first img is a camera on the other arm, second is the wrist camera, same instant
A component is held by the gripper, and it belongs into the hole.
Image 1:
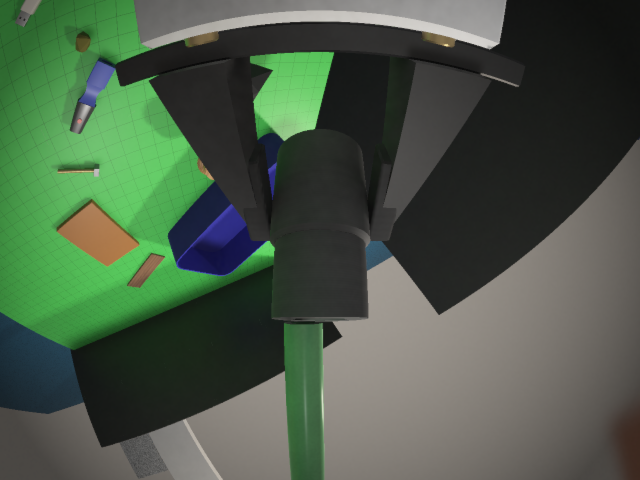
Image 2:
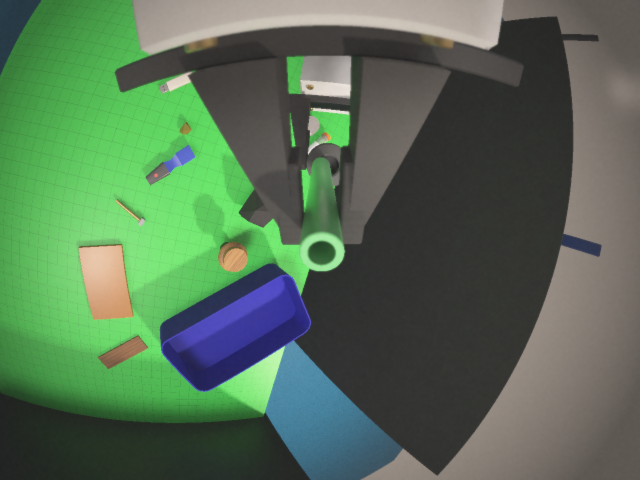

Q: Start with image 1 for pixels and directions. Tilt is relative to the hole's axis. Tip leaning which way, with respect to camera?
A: Toward the camera.

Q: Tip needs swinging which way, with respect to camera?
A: Away from the camera.

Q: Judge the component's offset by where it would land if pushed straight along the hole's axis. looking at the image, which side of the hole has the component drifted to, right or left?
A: left

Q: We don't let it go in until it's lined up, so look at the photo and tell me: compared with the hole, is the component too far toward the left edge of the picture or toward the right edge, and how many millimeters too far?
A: Toward the left edge, 4.4 mm
